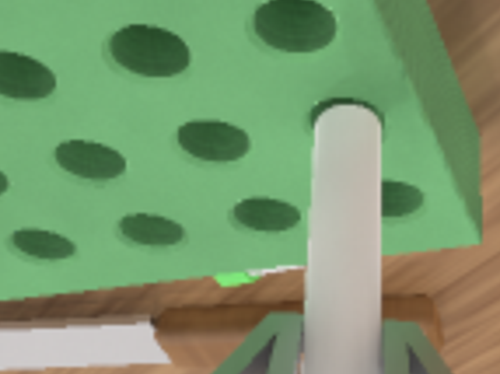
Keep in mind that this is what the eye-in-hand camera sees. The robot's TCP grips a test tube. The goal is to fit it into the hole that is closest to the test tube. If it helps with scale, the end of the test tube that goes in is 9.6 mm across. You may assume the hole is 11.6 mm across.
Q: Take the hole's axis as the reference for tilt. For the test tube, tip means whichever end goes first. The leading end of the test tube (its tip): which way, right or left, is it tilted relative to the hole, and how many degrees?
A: Left, 3°

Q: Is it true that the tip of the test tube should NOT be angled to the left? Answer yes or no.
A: yes

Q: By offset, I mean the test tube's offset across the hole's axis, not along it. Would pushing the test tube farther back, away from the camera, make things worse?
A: No
